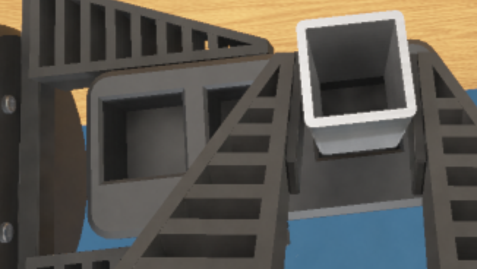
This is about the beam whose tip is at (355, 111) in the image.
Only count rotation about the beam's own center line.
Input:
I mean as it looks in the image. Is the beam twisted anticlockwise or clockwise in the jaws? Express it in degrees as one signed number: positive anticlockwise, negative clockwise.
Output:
6.6

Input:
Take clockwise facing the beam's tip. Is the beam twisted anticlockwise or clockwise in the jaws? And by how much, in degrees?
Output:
6.6° clockwise

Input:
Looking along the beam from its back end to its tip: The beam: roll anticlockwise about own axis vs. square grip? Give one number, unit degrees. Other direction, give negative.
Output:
6.6
